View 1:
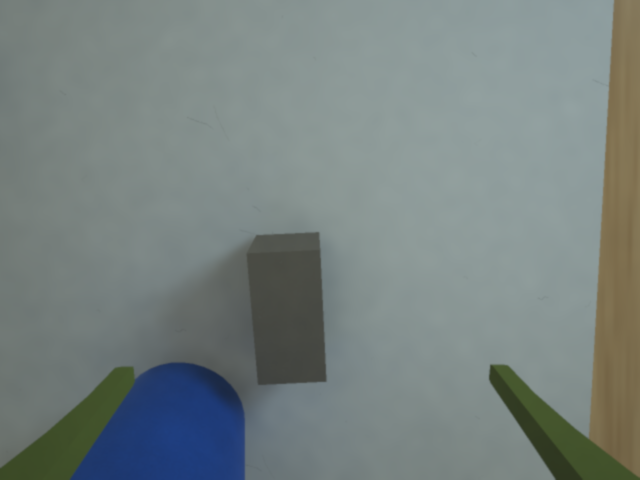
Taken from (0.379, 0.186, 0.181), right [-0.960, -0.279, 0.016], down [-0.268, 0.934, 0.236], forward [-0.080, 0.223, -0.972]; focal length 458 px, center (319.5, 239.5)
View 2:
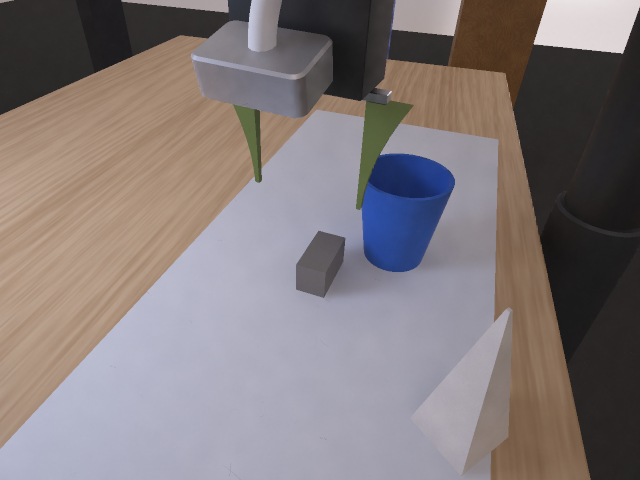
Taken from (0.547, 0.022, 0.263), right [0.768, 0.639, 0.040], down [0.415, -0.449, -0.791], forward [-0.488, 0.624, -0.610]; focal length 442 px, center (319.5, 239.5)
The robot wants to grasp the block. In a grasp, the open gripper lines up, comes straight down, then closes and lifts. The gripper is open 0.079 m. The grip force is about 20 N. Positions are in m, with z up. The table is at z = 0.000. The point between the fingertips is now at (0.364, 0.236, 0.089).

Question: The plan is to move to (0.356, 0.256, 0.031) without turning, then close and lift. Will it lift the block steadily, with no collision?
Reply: No

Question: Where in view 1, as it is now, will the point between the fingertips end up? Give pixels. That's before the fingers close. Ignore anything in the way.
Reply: (319, 341)

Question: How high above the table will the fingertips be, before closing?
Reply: 0.031 m

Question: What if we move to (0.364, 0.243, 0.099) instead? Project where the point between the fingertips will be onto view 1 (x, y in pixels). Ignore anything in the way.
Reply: (304, 427)

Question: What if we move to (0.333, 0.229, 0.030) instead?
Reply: (404, 288)

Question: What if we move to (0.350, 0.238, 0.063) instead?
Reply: (360, 345)
